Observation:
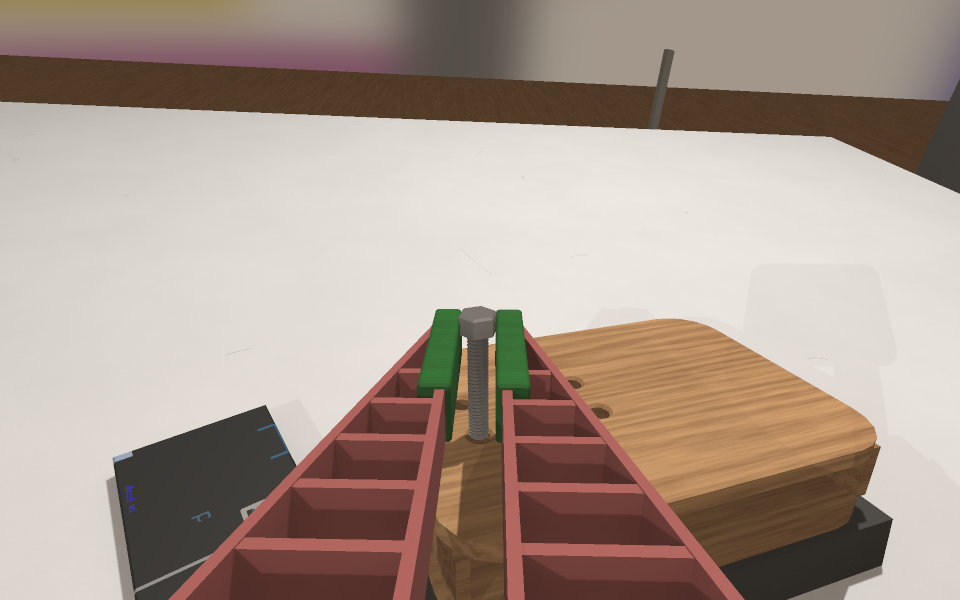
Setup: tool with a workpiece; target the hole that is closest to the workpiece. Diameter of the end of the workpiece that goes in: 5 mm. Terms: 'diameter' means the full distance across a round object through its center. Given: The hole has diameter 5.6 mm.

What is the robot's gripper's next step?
It's lined up and straight, so guide it straight in.
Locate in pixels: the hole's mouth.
[479, 434]
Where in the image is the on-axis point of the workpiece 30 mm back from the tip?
[477, 321]
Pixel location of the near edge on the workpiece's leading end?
[478, 440]
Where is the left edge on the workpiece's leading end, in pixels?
[468, 434]
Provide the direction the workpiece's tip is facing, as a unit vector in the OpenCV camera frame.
[0.01, 0.93, 0.37]
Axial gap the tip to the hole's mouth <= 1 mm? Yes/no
Yes
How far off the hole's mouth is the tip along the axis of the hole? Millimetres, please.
0.2 mm
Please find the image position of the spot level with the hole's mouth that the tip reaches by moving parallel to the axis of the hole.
[478, 434]
